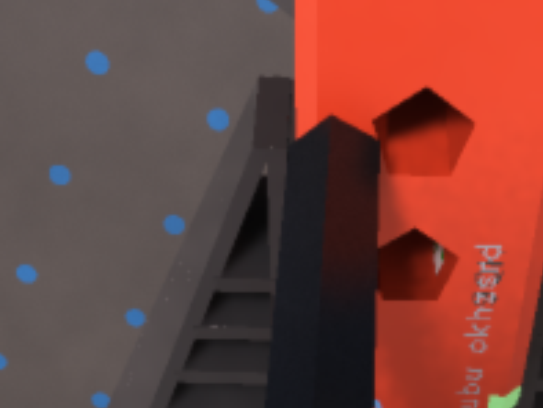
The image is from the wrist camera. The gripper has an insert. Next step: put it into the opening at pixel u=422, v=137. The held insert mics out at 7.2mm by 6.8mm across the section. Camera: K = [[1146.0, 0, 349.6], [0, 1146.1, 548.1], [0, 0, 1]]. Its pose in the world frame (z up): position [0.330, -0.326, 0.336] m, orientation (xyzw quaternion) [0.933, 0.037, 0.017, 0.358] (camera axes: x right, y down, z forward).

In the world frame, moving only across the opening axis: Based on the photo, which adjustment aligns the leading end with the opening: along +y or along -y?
+y

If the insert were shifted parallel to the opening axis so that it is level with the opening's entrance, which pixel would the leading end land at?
[336, 150]

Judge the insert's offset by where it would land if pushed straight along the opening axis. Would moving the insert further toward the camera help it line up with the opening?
Yes

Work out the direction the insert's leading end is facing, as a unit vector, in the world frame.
[0.01, 0.25, -0.97]

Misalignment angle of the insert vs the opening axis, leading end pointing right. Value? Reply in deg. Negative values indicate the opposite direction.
+1

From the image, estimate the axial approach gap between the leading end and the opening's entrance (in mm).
0.5 mm

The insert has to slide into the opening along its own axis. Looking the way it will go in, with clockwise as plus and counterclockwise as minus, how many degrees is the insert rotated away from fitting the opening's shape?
-6°

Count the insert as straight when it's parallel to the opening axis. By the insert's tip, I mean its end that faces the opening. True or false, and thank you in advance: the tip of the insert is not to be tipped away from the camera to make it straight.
False

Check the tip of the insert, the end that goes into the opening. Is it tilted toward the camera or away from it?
Toward the camera

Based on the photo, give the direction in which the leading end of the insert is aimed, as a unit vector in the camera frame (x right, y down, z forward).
[0.03, -0.83, 0.55]

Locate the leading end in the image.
[335, 153]

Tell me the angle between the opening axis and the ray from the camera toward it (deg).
31°

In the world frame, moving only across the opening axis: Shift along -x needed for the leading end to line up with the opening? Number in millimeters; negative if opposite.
-6.7
